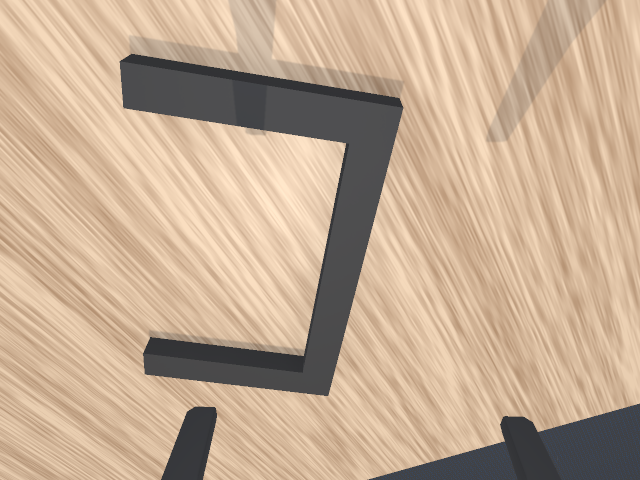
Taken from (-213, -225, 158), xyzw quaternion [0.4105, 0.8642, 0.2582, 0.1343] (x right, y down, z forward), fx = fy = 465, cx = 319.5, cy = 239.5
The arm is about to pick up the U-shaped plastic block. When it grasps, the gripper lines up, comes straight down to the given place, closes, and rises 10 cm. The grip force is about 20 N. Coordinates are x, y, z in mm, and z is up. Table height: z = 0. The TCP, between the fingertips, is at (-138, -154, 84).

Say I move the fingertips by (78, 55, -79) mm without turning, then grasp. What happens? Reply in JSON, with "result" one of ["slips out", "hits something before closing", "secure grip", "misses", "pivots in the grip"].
{"result": "misses"}

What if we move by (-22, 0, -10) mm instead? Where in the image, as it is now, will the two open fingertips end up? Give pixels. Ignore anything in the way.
(270, 335) and (558, 344)

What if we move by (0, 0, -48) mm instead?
(245, 291) and (459, 297)
